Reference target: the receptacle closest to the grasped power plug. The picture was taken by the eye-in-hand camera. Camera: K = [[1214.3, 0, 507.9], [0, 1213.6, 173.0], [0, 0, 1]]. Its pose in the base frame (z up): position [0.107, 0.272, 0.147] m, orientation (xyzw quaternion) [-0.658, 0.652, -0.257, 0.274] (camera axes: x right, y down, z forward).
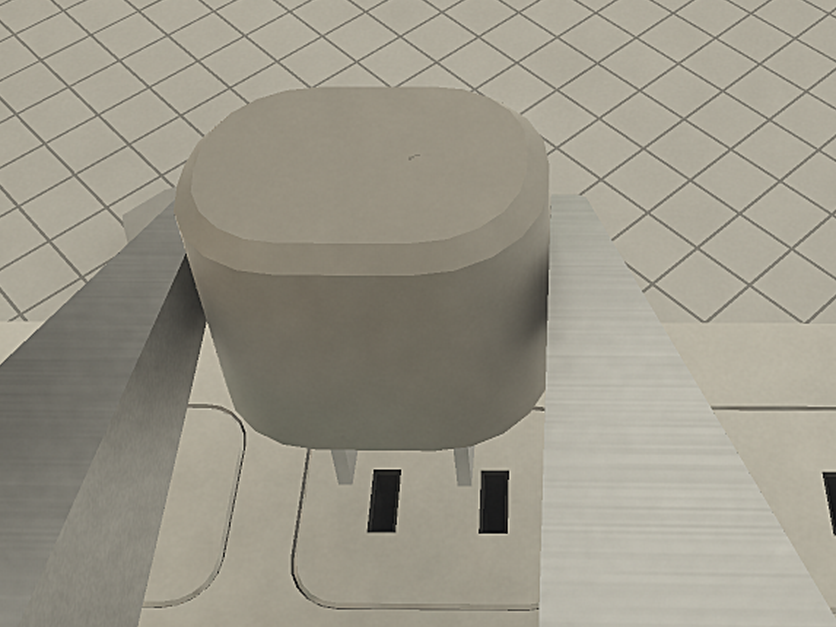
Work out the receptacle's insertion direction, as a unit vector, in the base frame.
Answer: [0.00, 0.00, -1.00]

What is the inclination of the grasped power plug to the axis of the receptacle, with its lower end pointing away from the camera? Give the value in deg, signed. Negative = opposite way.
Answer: -4

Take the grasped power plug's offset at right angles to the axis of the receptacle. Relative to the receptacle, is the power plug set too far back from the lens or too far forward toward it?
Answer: Too far forward toward the lens, 1.2 mm.

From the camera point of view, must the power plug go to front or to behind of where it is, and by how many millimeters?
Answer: To behind, 1.2 mm

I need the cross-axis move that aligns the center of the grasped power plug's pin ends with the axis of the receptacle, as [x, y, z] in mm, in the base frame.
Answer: [1.7, -2.6, 0.0]

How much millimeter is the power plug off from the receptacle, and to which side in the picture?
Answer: 2.8 mm to the left

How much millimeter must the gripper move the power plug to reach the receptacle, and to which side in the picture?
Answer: 2.8 mm to the right

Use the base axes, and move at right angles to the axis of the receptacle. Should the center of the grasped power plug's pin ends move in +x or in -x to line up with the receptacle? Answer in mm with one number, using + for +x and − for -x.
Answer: 1.7

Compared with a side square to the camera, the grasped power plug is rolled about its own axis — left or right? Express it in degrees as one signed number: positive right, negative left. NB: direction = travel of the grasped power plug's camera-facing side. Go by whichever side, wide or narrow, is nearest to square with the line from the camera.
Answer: -13

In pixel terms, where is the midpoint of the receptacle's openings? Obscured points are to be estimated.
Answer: (439,500)

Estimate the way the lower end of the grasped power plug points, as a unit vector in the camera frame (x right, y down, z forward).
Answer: [0.04, 0.75, 0.66]

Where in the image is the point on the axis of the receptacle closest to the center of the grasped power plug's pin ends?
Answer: (433,449)

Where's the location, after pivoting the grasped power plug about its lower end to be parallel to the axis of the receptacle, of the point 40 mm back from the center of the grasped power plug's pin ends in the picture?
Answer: (371,213)

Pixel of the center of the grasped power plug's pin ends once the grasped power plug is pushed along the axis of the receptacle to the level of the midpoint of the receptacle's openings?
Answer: (415,513)
